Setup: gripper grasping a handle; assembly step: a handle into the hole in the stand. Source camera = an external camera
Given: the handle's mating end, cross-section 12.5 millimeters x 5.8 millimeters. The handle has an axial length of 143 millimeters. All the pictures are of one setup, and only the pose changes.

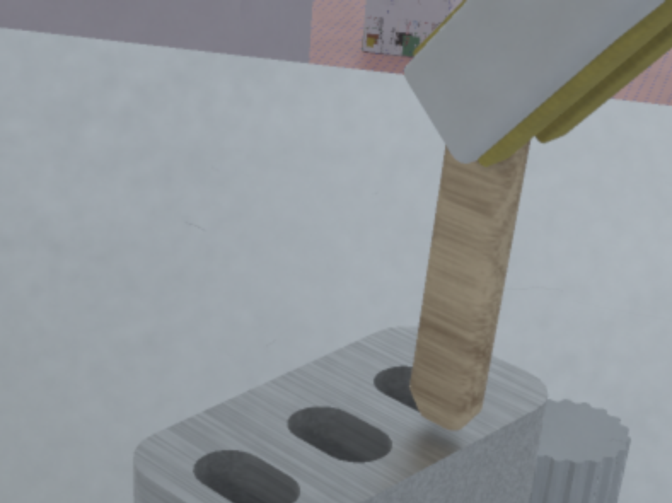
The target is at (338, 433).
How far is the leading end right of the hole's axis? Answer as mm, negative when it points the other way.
15.3
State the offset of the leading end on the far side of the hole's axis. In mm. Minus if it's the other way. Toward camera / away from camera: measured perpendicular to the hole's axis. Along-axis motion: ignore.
4.2
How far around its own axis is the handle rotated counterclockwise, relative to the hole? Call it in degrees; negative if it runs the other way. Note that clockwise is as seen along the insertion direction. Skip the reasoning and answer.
0
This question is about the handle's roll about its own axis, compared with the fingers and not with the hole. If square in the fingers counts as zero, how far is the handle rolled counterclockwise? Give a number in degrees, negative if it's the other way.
0
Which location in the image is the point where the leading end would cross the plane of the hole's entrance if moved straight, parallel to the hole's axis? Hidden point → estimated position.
(440, 428)
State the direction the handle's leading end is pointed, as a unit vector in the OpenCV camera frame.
[0.00, 0.83, 0.56]

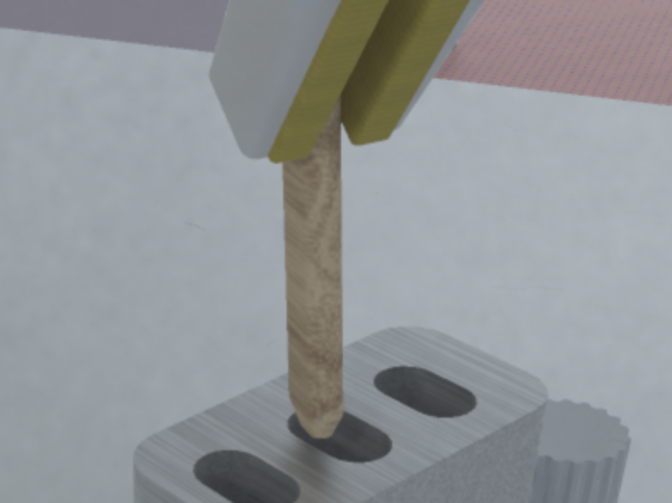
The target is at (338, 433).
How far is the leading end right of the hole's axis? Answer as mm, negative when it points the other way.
-3.6
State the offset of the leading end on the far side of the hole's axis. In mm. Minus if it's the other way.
-2.1
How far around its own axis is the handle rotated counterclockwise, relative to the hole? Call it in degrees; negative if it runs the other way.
-24
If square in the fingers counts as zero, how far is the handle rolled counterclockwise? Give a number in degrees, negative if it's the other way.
-7
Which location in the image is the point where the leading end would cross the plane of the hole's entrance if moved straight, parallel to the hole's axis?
(315, 439)
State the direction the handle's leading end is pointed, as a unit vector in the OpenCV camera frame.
[0.10, 0.86, 0.50]

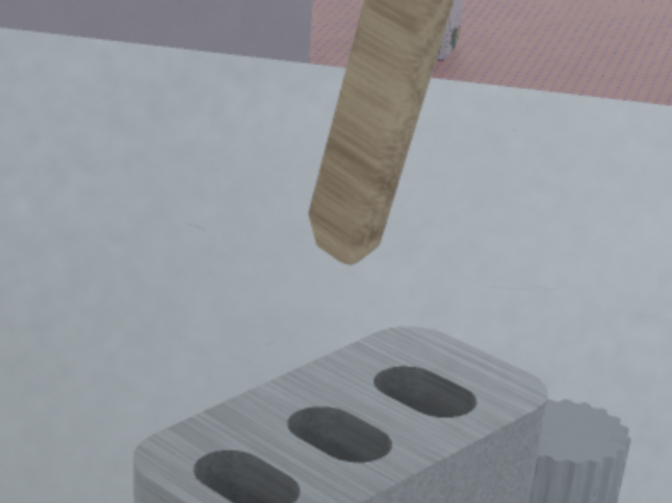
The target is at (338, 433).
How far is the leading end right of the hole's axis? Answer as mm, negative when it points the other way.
-2.5
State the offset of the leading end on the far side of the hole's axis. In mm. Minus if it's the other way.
2.4
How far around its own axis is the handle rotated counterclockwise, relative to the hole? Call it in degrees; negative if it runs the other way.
0
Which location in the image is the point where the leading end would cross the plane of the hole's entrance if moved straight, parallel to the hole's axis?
(323, 424)
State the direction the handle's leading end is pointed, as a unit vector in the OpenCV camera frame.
[-0.12, 0.75, 0.66]

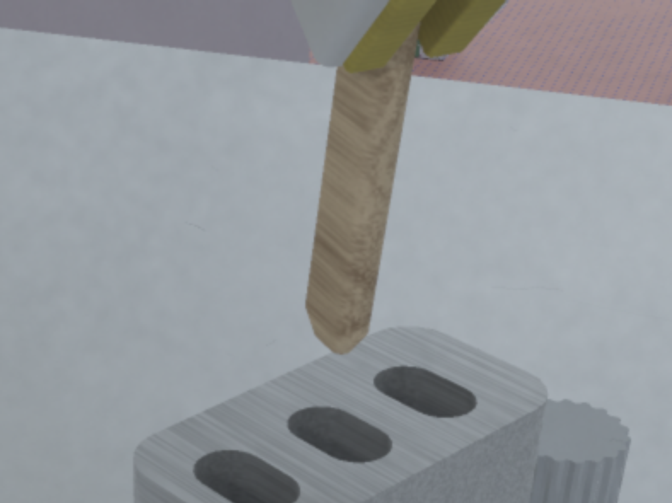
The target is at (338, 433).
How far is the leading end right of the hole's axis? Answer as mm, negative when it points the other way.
-2.0
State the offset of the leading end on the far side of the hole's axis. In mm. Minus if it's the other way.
-0.8
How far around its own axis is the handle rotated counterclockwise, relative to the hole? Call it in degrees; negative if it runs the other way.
-14
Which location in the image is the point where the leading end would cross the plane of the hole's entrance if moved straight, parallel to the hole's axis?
(325, 435)
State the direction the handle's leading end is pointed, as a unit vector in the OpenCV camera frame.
[-0.01, 0.78, 0.63]
